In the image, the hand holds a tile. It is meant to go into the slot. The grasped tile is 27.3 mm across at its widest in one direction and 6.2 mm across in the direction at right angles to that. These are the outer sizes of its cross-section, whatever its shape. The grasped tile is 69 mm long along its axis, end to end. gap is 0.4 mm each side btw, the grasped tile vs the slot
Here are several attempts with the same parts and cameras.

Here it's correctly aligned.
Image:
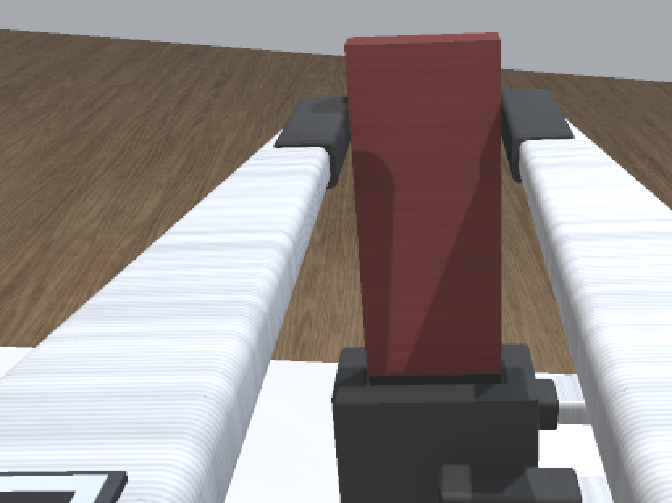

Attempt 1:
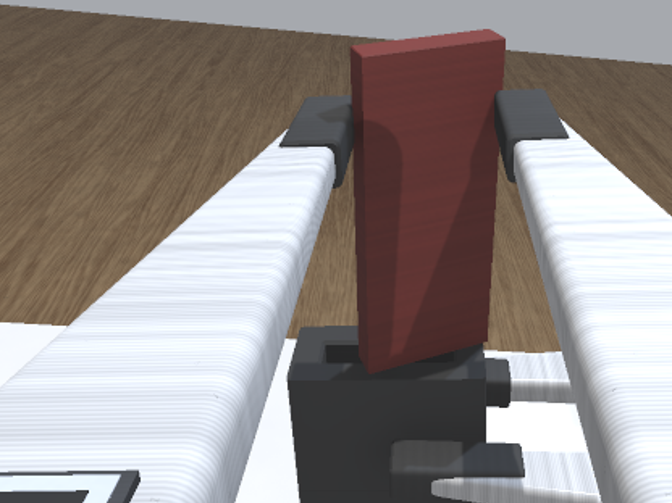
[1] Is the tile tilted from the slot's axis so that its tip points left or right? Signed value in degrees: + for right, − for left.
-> -2
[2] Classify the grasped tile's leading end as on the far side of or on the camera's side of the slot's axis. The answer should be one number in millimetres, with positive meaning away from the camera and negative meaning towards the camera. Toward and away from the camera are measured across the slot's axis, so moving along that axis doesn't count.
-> -0.5
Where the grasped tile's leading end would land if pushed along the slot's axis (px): x=423, y=350

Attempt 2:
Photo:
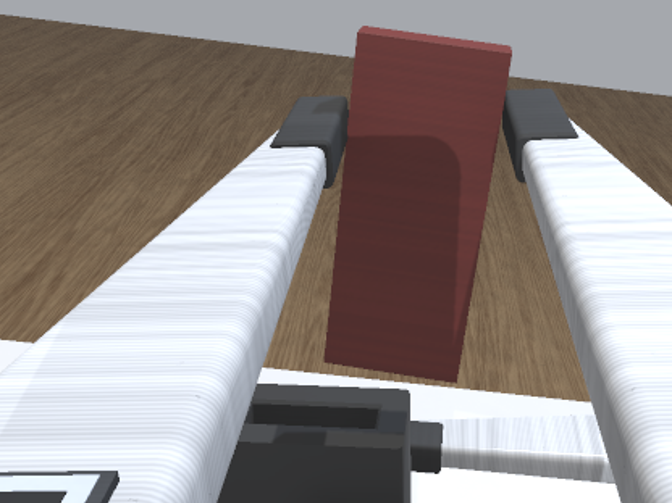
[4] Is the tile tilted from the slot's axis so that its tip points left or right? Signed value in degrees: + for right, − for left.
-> -8
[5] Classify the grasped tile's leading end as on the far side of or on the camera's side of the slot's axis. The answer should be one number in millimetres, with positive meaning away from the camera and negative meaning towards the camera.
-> -3.9
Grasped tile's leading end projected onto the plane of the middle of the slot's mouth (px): x=392, y=419

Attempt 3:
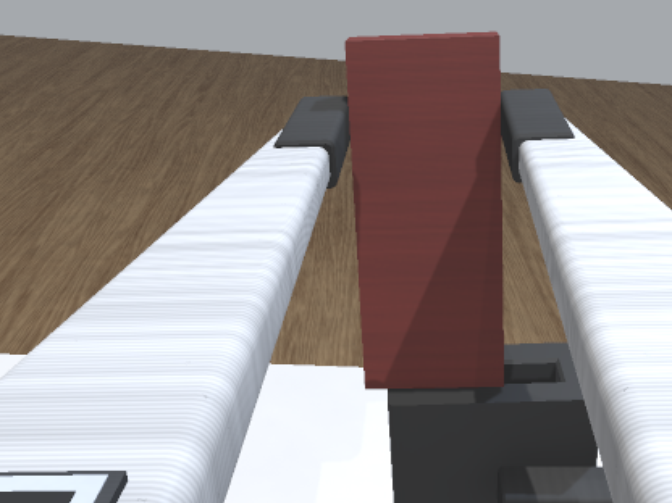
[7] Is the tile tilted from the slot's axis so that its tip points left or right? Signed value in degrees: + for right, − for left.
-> 0
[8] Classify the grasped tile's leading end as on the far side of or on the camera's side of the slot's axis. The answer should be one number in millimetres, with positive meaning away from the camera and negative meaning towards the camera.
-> -3.3
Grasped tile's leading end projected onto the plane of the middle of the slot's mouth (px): x=434, y=382

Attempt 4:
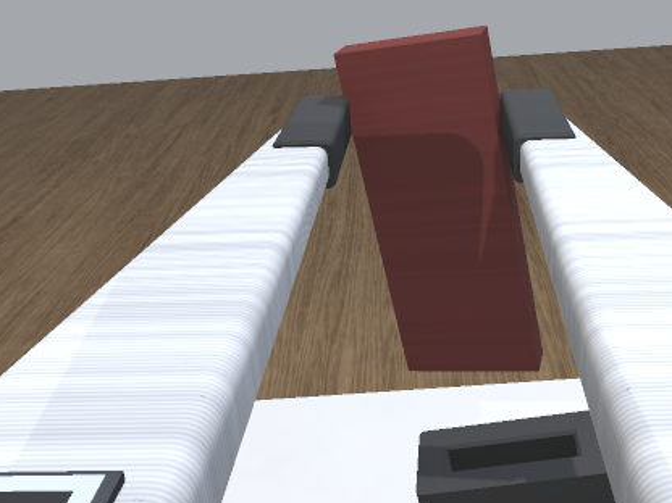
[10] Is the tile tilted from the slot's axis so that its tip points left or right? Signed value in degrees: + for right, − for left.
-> 0
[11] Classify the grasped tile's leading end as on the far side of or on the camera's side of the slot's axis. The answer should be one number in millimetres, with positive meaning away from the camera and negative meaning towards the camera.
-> -0.6
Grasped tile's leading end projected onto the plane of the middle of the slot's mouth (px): x=494, y=455
